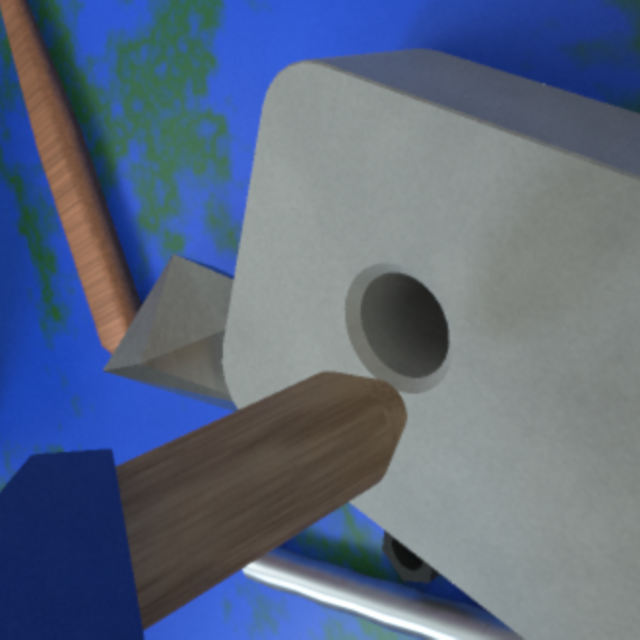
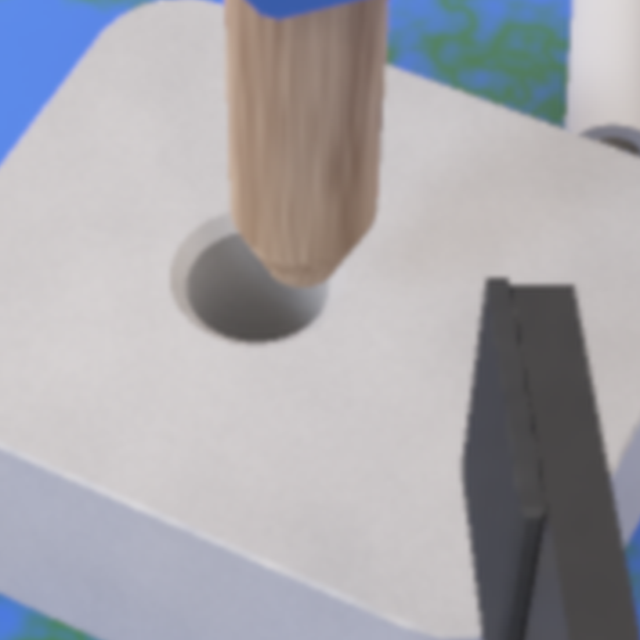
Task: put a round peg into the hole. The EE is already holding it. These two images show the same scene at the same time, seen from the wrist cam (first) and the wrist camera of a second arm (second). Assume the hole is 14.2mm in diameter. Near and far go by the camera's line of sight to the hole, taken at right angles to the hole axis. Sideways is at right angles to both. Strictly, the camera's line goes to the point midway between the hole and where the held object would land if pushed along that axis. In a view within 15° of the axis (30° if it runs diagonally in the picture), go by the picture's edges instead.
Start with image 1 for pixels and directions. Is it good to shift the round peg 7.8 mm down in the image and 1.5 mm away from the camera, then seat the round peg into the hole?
No. That move goes the wrong way. Move the round peg 7.8 mm up in the image and 1.5 mm away from the camera. Then push it straight in.
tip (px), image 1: x=383, y=407
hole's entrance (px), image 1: x=396, y=327
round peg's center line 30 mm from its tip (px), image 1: x=205, y=503
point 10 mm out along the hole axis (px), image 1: x=350, y=348
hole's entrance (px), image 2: x=257, y=275
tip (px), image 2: x=302, y=259
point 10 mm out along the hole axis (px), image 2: x=257, y=210
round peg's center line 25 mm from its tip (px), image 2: x=305, y=73
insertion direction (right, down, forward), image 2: [0.04, 0.56, 0.83]
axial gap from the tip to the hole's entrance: 10.9 mm
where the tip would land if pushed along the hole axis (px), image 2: x=301, y=330
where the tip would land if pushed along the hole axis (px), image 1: x=433, y=380
